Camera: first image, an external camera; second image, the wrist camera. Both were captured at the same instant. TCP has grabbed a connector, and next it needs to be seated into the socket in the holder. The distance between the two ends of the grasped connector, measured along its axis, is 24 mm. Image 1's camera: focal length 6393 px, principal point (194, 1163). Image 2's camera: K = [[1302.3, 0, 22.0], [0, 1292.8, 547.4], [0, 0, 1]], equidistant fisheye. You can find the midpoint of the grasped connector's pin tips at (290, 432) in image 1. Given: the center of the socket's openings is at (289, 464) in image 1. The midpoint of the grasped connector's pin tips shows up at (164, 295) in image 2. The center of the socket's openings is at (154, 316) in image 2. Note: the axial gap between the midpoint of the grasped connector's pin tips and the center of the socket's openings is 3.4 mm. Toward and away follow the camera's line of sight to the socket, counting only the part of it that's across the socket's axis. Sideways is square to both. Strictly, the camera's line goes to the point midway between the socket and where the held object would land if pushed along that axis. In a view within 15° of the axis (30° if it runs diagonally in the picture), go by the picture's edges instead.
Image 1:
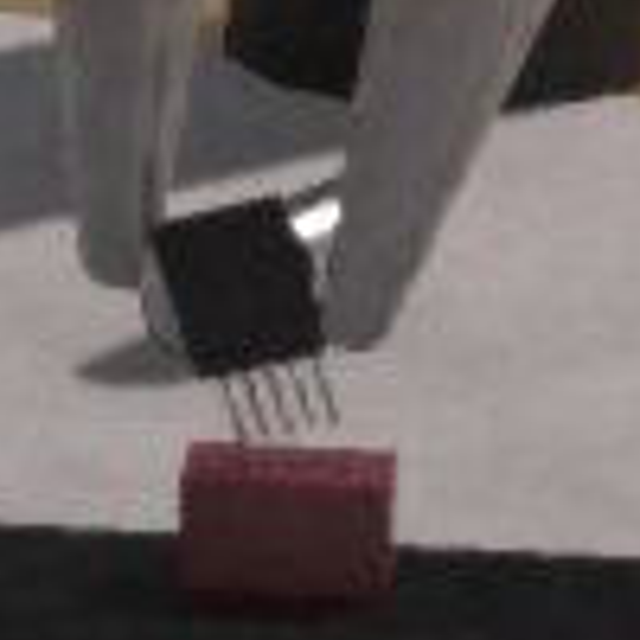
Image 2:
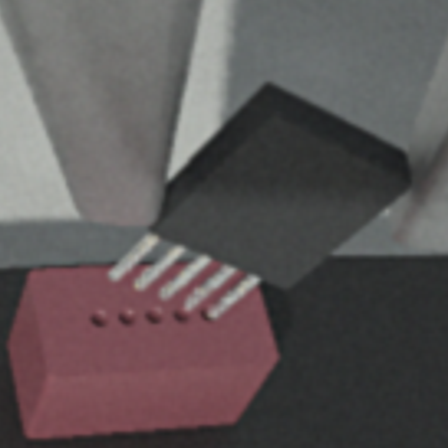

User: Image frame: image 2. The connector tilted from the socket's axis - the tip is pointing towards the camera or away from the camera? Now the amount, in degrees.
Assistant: Towards, 11.5 deg

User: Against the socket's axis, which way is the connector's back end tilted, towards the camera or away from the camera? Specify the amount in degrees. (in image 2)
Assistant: Away, 11.5 deg

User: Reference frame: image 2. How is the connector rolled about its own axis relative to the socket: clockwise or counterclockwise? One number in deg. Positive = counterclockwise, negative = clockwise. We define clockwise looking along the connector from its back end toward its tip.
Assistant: -12.3

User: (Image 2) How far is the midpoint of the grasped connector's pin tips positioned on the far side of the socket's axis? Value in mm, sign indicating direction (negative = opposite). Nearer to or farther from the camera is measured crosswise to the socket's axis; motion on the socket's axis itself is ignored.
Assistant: 0.0

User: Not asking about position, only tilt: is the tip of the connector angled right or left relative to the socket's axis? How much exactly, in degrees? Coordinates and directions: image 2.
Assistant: Left, 16.5 deg

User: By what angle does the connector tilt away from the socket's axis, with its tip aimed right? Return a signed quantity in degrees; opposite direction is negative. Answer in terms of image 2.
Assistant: -16.5

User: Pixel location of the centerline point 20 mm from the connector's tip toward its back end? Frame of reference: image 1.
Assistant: (226, 249)

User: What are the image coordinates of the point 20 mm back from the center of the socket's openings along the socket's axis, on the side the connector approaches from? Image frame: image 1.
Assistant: (294, 273)

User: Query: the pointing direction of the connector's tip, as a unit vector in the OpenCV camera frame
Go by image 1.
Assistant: [0.32, 0.87, 0.38]

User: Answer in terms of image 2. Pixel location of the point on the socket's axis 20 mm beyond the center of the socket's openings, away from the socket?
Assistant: (220, 179)

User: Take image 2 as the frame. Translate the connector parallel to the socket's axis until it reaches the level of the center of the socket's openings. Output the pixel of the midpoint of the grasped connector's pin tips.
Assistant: (154, 315)

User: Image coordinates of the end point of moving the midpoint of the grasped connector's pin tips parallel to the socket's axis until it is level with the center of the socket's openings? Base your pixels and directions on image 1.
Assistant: (289, 464)

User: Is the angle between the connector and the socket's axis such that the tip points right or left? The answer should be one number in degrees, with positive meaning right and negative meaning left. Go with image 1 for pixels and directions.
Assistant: 19.9

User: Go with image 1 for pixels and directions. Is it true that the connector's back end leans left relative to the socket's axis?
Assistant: Yes
